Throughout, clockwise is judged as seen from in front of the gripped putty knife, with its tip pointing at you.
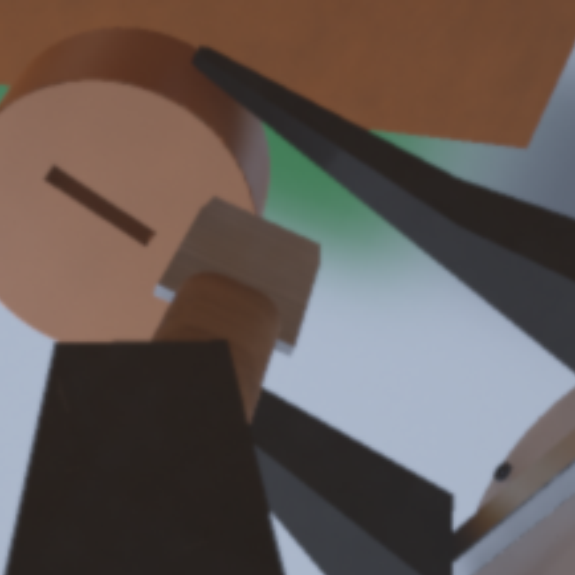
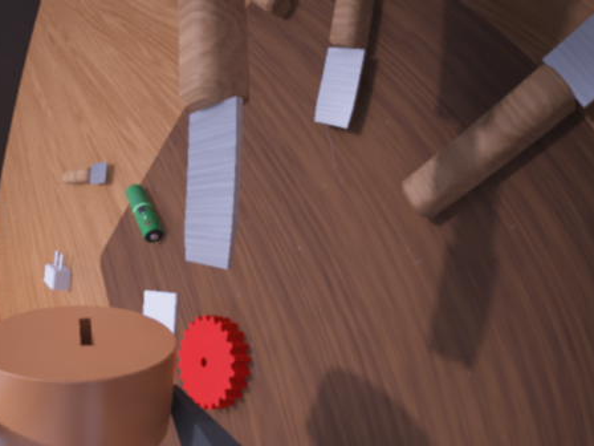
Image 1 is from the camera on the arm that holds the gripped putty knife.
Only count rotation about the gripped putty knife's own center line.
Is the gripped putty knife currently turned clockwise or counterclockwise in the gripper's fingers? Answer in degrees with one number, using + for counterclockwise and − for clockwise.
19
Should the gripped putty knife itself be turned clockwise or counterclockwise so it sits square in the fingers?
Clockwise
